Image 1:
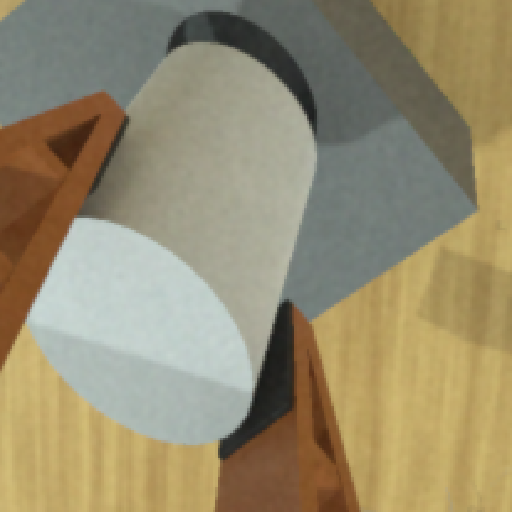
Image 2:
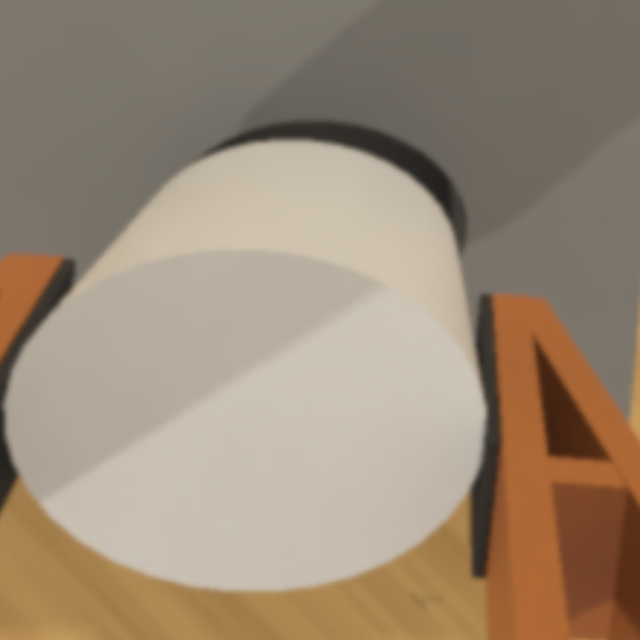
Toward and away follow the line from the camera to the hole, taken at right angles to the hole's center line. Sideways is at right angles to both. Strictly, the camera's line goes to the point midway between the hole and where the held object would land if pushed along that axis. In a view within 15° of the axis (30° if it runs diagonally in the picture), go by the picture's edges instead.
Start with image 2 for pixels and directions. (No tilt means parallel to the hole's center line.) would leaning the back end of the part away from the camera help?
yes
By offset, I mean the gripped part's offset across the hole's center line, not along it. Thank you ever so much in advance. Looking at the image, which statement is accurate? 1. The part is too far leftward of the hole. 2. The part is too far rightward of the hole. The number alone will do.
1
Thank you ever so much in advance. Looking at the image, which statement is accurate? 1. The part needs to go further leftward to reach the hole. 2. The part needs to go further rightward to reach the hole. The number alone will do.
2
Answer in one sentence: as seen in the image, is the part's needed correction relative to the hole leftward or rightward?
Its needed correction is rightward.
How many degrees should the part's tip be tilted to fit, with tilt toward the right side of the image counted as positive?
-4°
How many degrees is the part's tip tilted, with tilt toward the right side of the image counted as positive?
4°
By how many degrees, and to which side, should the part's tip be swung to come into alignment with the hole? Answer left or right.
4 degrees, left
